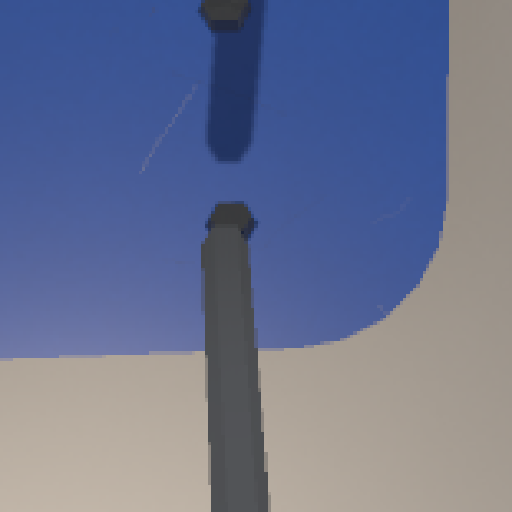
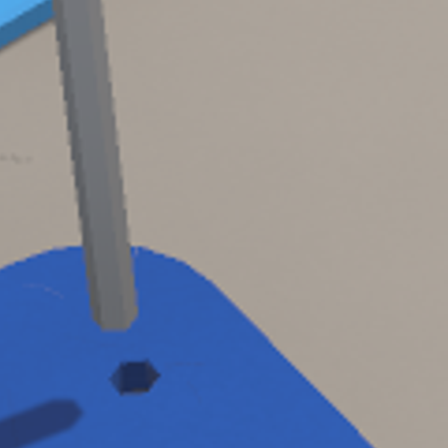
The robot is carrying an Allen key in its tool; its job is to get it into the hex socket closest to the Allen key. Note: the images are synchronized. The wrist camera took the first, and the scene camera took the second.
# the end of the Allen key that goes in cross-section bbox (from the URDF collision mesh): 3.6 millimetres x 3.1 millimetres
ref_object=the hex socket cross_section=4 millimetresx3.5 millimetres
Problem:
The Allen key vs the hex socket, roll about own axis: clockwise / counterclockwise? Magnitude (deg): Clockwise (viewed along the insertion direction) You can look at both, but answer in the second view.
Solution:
2° clockwise
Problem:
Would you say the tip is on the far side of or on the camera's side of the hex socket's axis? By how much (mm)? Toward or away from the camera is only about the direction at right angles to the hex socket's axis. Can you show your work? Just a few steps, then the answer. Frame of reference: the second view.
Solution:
The second view: tip at [115, 318], hex socket at [133, 376]
The first view: tip at [224, 244], hex socket at [231, 224]
Let g be the gap along the axis, d the offset away from the second view's camera, and s the offset to the right in the second view
s ≈ -0.9 mm
In the second view it looks 4.6 mm out along the axis: 0.72 g + 0.7 d = 4.6
In the first view it looks -0.6 mm across the axis (right is positive): 0.87 d - 0.49 s = -0.6
Solving: g = 7.6 mm, d = -1.2 mm
Answer: 1.2 mm to the camera's side
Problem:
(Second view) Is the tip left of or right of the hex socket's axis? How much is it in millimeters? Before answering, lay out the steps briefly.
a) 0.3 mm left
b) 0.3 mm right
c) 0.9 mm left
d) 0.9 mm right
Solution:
Tip at [115, 318], hex socket at [133, 376]
Gap along the axis ≈ 7.6 mm
Pushed straight in, it lands at [123, 388]
Its miss has a component of 11.4 px left
Scale that way ≈ 12.86 px/mm
Offset = 11.4 / 12.86 = 0.9 mm
Answer: c
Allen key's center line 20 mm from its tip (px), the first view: [231, 350]
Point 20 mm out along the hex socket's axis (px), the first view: [238, 324]
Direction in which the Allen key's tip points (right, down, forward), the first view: [0.00, -0.48, 0.88]
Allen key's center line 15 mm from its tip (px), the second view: [97, 173]
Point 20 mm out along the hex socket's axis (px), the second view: [111, 186]
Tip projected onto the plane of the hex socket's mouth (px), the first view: [222, 208]
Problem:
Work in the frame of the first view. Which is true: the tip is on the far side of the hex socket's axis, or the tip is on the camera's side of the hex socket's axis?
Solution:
Camera's side
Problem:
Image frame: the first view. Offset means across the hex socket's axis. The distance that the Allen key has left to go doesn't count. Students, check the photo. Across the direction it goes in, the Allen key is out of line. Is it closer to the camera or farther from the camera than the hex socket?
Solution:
Closer
